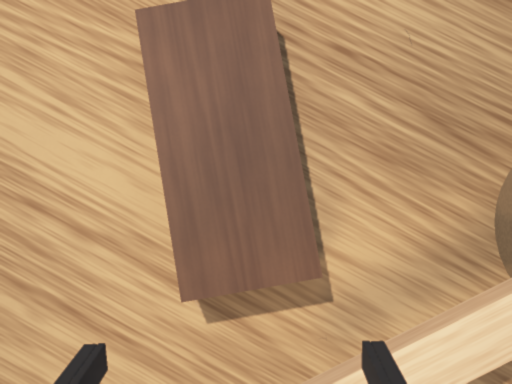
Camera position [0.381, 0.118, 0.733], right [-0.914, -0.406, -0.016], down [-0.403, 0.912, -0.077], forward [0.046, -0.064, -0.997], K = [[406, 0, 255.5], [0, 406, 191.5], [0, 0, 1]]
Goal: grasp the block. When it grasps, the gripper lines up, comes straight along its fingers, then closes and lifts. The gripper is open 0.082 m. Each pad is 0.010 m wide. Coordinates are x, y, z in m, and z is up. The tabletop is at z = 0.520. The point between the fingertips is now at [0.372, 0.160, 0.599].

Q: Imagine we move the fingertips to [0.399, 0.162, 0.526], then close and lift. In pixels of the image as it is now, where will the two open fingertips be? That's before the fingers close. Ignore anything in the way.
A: [113, 290] and [275, 288]

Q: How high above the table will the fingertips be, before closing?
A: 0.006 m

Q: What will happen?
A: It slips out as the fingers close.

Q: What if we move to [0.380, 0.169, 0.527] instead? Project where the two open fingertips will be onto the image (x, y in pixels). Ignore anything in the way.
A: [139, 320] and [304, 318]

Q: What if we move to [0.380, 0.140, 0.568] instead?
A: [140, 276] and [344, 273]

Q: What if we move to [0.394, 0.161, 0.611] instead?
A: [25, 341] and [302, 339]

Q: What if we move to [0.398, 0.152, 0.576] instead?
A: [78, 289] and [292, 286]

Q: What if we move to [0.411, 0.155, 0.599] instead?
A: [9, 291] and [258, 288]

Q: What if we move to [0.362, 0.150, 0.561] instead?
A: [172, 314] and [370, 311]
